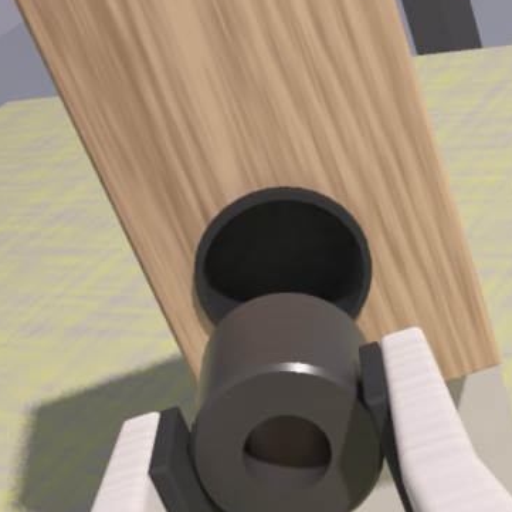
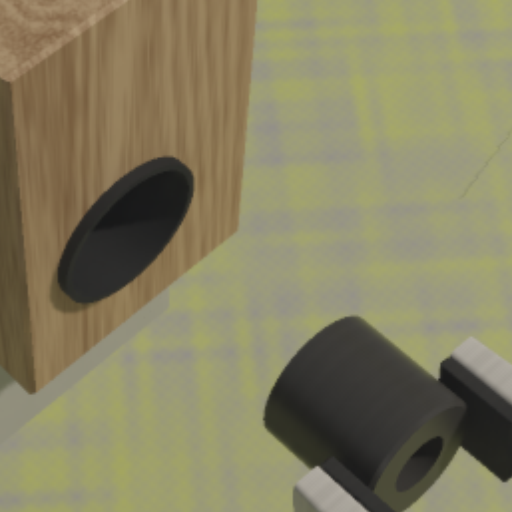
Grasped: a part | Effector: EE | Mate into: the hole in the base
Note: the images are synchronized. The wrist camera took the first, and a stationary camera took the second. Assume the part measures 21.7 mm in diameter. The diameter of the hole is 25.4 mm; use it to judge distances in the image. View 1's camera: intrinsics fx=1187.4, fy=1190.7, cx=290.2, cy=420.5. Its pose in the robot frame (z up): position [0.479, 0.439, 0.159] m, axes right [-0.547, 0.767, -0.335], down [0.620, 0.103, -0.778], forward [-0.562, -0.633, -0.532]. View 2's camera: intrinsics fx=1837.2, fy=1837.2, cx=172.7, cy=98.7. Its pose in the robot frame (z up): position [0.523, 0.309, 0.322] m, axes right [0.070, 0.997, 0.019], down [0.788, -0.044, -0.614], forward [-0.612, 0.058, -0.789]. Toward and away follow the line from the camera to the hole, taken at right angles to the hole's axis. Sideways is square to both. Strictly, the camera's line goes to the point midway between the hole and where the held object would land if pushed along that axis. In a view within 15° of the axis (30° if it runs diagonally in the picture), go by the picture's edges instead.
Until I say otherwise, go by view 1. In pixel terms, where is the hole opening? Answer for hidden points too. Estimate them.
[283, 276]
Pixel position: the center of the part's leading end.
[287, 373]
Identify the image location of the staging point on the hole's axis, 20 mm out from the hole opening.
[293, 338]
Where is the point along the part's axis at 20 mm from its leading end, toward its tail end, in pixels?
[287, 452]
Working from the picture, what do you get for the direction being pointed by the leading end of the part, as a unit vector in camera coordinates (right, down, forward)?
[0.00, -0.47, 0.88]
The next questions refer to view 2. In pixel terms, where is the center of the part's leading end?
[316, 375]
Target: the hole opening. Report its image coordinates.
[131, 234]
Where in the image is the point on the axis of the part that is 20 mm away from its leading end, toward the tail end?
[416, 461]
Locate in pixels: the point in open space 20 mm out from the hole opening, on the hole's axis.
[220, 313]
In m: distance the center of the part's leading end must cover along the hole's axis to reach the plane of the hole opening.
0.040 m
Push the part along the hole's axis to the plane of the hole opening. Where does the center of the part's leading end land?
[131, 212]
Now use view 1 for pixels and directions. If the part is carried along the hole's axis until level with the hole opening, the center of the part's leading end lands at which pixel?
[270, 241]
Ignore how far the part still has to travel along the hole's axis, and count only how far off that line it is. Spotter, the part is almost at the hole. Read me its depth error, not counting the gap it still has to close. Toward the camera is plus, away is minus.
+6 mm
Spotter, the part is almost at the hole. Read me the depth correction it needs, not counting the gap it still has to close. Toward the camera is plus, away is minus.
-6 mm
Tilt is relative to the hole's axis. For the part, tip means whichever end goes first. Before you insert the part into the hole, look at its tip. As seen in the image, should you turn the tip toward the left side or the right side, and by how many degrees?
The left side, 3 degrees
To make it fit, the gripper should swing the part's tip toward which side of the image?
Left
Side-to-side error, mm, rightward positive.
-1 mm
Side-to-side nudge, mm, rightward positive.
1 mm
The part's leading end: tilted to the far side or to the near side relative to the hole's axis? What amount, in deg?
far side, 6°
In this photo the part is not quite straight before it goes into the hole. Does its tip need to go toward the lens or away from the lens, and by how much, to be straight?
Toward the lens, 6°
